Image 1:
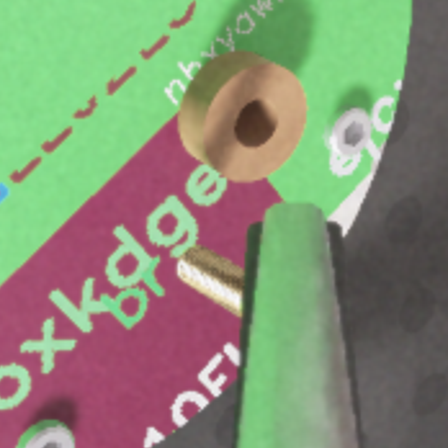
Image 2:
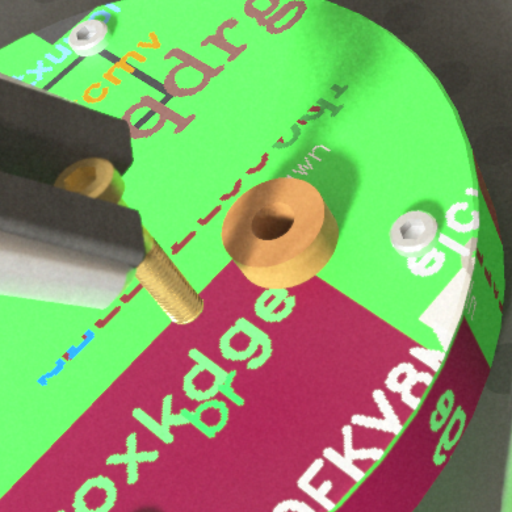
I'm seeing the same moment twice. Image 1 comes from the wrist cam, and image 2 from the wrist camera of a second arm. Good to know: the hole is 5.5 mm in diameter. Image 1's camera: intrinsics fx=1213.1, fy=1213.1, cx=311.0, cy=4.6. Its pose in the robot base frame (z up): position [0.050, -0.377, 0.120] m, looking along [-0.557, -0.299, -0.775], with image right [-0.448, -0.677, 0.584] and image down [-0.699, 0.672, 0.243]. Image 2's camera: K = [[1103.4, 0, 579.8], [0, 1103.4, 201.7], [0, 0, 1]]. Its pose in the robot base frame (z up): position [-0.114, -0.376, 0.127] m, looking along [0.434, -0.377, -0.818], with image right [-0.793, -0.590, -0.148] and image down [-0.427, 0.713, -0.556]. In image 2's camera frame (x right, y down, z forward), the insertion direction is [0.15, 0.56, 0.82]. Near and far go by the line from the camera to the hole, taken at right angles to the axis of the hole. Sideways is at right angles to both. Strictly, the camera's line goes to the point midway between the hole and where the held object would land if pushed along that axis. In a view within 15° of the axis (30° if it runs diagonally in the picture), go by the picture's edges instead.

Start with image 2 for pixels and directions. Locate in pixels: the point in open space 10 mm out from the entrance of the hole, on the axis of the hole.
(240, 174)
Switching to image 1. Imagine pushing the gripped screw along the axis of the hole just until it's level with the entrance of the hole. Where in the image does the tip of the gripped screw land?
(172, 246)
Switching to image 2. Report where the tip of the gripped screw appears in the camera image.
(187, 310)
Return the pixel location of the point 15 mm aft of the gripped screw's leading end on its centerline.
(120, 228)
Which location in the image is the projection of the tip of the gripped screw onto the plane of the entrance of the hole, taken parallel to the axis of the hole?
(203, 327)
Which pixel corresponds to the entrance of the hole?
(272, 221)
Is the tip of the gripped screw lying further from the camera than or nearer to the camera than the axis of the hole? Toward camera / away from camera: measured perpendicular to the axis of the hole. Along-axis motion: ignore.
Nearer
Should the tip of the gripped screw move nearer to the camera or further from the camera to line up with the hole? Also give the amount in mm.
6.7 mm further
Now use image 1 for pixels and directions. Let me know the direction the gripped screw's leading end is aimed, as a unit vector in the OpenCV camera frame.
[-0.58, -0.14, 0.80]
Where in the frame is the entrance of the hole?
(256, 123)
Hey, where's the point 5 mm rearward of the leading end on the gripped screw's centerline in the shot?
(219, 279)
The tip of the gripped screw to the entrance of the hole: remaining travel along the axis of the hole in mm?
4.2 mm
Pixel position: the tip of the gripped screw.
(193, 263)
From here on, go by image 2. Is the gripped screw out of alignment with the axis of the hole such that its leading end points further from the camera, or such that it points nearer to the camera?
Nearer
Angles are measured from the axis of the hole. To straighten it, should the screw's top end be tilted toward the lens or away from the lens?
Toward the lens, 5.9 degrees.
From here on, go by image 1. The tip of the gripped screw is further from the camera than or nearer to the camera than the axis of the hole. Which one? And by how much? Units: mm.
0.0 mm
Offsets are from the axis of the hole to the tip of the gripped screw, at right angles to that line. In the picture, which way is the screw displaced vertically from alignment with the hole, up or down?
Down
